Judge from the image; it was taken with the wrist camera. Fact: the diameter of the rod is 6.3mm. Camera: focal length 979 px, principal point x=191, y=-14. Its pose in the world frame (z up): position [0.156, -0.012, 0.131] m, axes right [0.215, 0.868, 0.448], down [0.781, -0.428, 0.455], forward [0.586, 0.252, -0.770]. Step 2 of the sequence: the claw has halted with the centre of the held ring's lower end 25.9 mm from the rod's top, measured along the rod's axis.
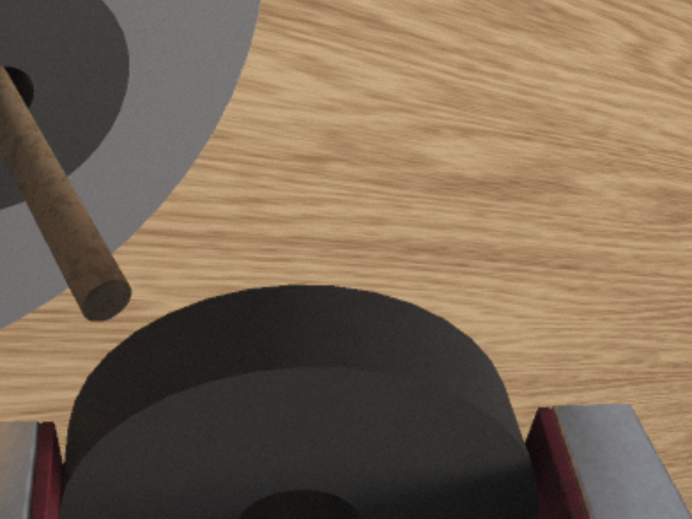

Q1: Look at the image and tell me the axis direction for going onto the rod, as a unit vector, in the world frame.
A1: [0.00, 0.00, -1.00]
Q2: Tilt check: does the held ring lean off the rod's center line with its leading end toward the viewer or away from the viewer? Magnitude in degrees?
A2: Away, 10°
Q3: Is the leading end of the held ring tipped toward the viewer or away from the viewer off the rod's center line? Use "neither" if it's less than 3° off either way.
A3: Away
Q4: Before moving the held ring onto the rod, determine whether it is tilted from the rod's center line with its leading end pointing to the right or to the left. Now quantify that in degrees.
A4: Right, 24°
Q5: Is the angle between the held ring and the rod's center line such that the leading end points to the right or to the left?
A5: Right
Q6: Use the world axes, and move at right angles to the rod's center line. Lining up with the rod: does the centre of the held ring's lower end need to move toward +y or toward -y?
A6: -y
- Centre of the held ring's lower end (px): x=287, y=440
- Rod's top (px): x=107, y=301
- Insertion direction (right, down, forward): [-0.45, -0.45, 0.77]
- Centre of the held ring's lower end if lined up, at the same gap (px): x=209, y=489
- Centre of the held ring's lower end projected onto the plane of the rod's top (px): x=174, y=263
